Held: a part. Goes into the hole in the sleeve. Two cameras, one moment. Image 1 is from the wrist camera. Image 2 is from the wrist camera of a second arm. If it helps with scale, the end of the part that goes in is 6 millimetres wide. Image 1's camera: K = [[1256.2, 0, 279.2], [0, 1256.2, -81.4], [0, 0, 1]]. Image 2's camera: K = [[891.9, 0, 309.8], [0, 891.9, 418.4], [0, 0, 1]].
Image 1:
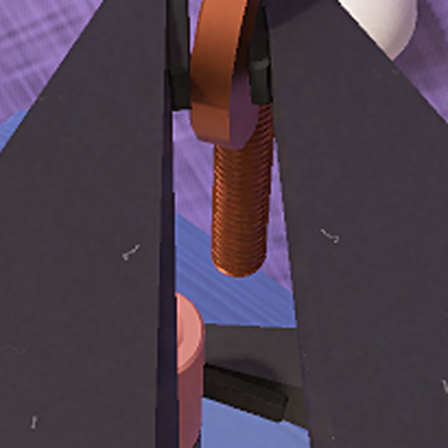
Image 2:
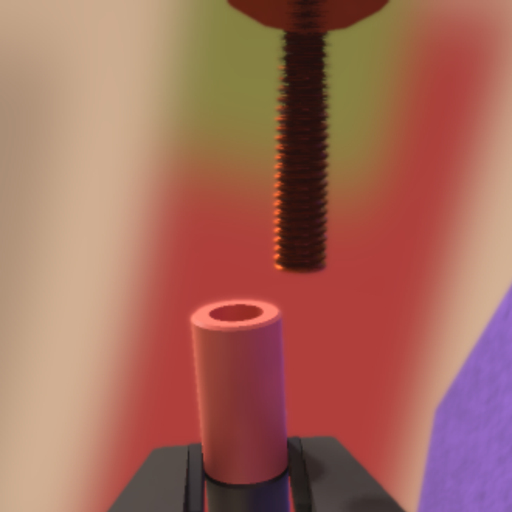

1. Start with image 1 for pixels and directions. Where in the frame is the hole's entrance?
(154, 330)
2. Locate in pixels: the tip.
(238, 255)
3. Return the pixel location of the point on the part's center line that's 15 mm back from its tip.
(243, 162)
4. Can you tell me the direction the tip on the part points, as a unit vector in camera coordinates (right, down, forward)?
[-0.05, 0.78, 0.62]
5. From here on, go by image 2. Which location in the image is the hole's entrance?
(236, 312)
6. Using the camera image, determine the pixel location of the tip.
(300, 267)
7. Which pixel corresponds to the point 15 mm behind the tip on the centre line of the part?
(302, 123)
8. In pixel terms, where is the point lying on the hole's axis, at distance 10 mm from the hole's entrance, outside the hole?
(230, 228)
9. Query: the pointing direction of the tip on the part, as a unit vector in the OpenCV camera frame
[-0.02, 0.92, 0.40]
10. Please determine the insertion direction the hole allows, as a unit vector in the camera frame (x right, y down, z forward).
[0.03, 0.91, 0.42]
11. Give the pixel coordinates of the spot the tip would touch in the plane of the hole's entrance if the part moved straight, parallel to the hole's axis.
(302, 327)
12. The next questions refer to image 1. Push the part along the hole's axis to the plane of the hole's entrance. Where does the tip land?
(235, 291)
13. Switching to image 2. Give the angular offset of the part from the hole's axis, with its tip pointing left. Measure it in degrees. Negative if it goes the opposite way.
3
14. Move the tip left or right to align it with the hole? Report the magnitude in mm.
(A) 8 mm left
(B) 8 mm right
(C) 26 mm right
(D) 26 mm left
A
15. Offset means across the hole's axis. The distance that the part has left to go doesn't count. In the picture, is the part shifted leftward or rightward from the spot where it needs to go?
It's shifted rightward.
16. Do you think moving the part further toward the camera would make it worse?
Yes
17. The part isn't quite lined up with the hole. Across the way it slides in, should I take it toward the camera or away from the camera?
away
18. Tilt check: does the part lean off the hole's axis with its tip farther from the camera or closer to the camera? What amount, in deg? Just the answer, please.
1° closer
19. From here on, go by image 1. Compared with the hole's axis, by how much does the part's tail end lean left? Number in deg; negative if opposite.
0
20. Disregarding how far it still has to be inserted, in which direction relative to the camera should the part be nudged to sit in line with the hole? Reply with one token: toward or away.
toward
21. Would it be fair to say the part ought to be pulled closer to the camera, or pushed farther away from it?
pulled
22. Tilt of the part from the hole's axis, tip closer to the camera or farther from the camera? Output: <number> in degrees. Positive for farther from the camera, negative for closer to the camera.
-3
